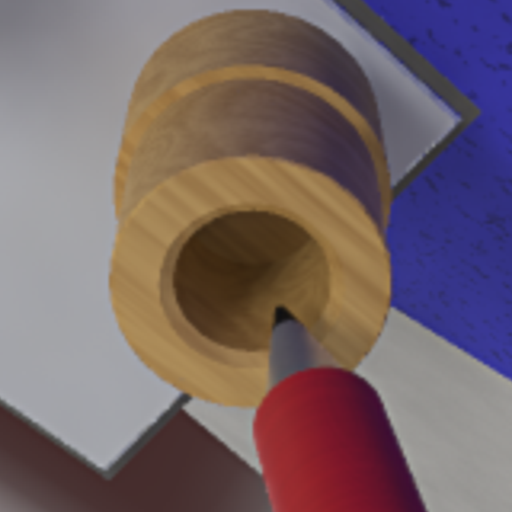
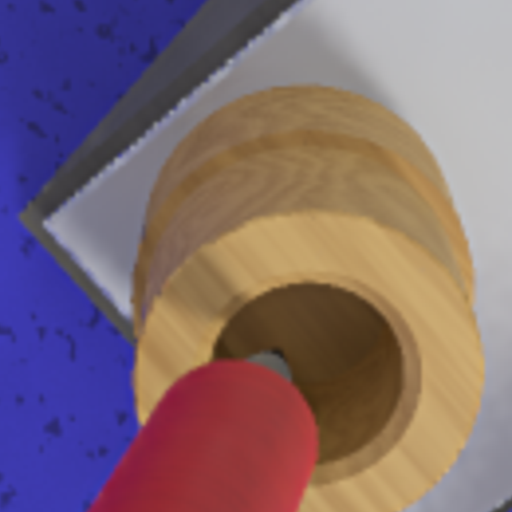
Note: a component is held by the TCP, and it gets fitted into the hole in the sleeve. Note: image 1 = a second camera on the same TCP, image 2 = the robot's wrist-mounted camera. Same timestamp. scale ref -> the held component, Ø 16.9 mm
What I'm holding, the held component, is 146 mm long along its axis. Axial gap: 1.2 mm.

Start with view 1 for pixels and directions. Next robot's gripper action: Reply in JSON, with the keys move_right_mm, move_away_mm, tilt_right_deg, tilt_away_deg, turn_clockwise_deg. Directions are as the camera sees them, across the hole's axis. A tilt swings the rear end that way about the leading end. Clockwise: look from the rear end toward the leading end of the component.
{"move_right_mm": -3.9, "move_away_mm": -3.0, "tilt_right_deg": -8, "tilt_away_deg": -1, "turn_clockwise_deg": 0}
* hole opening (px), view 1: [252, 288]
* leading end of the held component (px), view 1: [280, 310]
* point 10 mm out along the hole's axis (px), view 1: [252, 320]
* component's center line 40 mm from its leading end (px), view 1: [331, 460]
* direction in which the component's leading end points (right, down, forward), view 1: [-0.27, -0.48, 0.83]
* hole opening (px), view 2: [305, 381]
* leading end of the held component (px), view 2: [276, 355]
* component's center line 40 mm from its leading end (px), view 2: [219, 468]
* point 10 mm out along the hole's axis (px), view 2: [307, 410]
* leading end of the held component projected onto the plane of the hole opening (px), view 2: [276, 352]
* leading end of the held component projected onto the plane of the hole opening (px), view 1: [280, 307]

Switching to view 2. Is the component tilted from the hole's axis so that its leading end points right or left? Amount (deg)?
right, 8 deg
